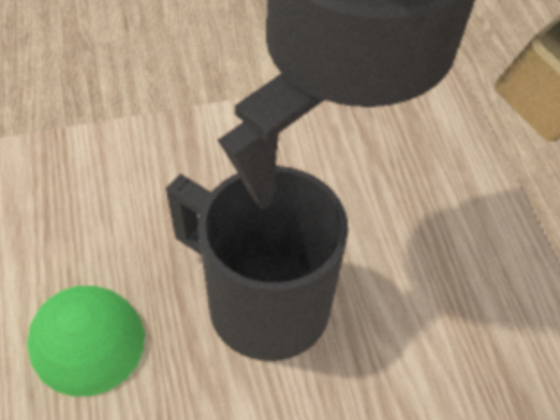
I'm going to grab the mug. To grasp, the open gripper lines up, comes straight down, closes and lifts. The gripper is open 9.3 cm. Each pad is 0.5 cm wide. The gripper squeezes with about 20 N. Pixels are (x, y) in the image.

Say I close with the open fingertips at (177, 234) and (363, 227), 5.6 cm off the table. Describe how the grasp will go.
It's held firmly, and lifts cleanly.
